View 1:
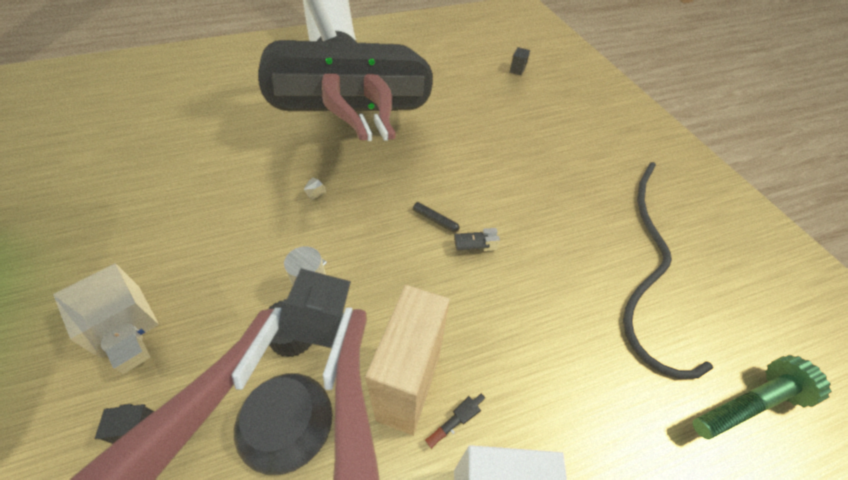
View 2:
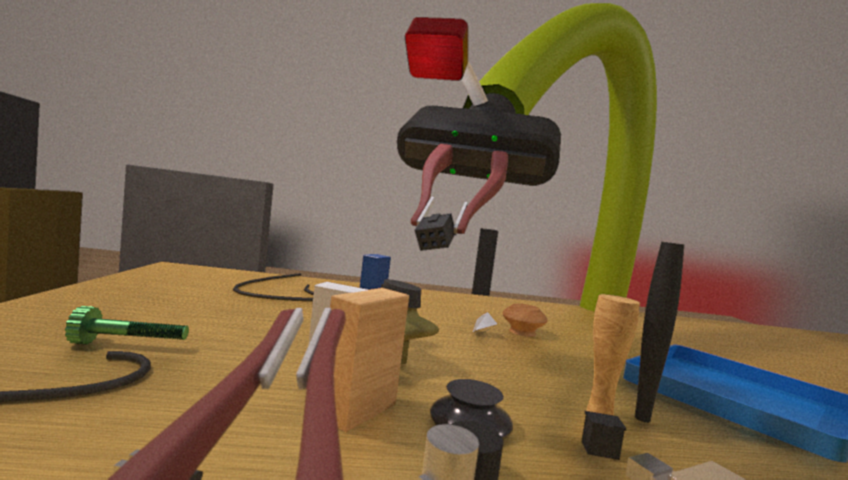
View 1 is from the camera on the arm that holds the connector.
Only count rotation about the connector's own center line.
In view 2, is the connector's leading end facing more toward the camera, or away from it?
Toward
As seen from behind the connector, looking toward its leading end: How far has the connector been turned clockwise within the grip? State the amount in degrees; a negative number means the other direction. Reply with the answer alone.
19
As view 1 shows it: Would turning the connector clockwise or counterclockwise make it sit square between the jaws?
Counterclockwise
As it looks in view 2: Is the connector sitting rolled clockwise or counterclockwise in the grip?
Counterclockwise
